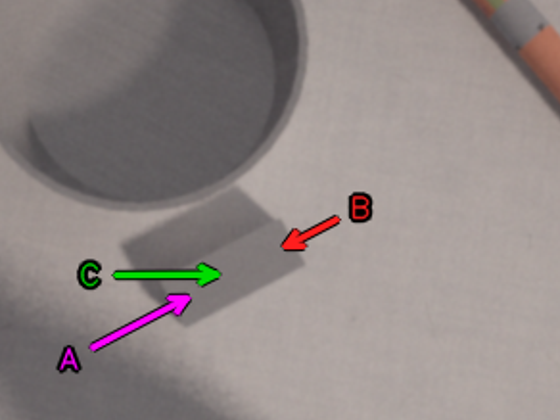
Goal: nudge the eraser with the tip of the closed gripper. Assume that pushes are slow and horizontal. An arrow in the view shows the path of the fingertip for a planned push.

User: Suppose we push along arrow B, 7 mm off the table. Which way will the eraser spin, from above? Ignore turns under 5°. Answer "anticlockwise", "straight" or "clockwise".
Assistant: straight

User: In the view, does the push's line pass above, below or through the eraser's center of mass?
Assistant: Through it

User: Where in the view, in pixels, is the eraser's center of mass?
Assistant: (233, 274)

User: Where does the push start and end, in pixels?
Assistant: From (336, 219) to (285, 246)
